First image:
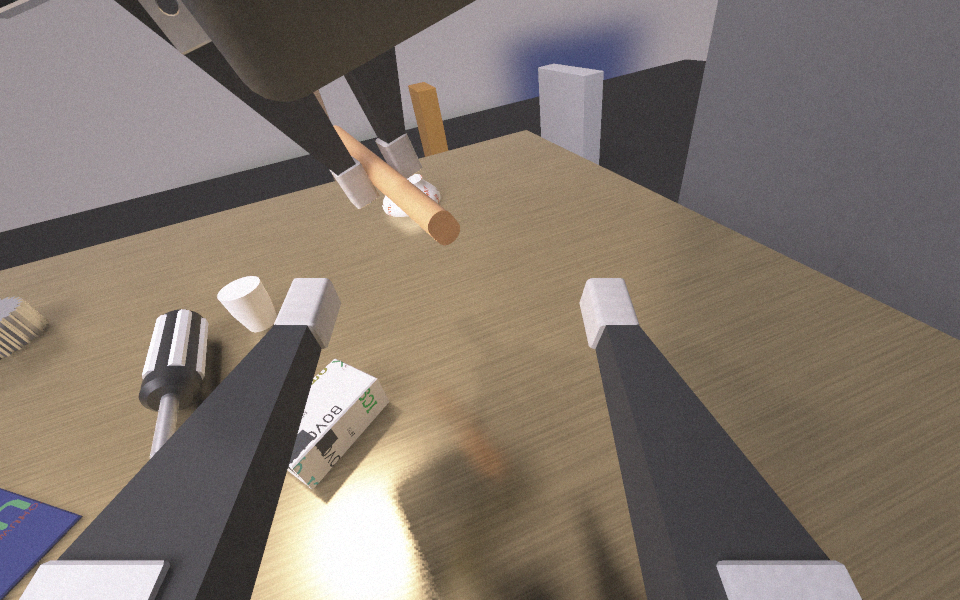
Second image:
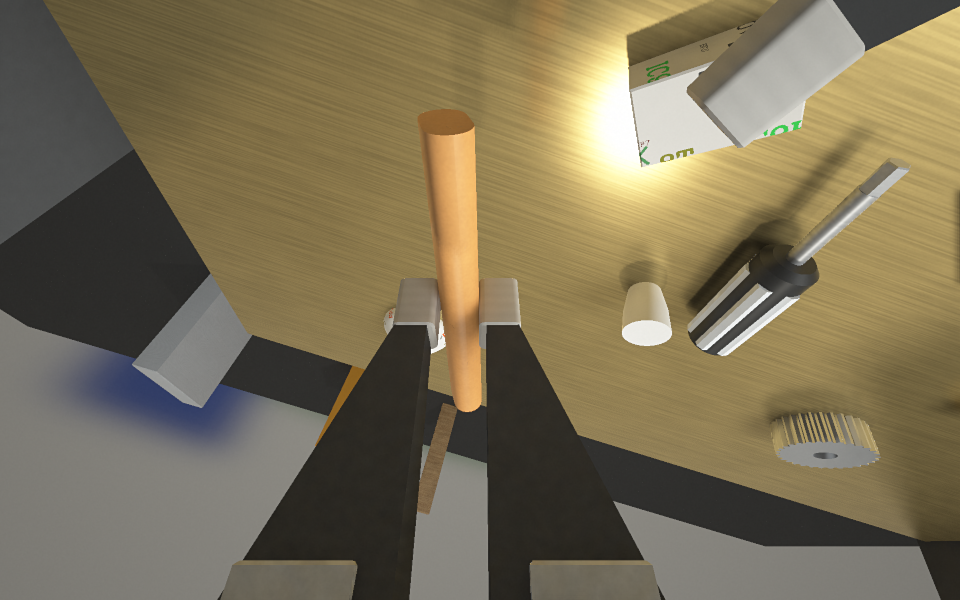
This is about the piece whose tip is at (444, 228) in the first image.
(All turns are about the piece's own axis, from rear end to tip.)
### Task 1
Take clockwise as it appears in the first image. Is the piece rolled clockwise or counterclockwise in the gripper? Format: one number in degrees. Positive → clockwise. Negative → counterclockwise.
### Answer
-15
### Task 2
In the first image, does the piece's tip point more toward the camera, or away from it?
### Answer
toward
